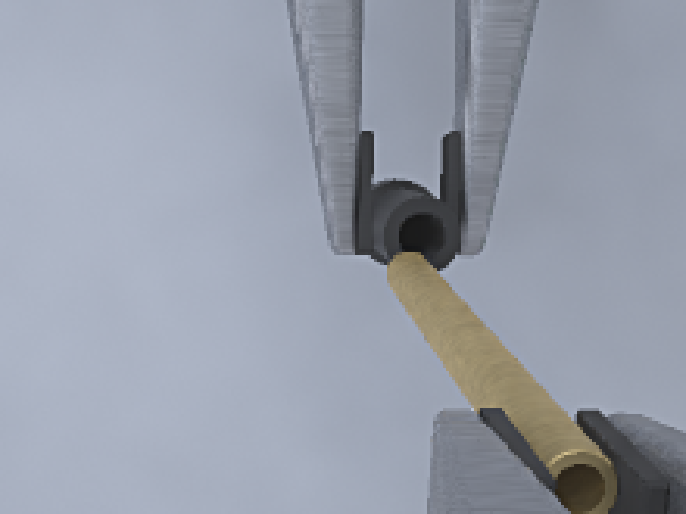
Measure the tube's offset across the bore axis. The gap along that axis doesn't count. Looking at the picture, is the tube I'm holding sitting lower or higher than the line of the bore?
lower

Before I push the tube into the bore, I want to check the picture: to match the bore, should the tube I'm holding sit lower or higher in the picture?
higher

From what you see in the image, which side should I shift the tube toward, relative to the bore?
The right

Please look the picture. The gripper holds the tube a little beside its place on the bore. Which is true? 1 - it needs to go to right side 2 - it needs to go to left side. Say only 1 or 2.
1

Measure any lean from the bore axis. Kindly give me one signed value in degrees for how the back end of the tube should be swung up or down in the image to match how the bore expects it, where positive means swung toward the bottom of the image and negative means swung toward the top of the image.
-4°

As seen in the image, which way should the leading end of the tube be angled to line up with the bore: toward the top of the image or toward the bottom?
bottom
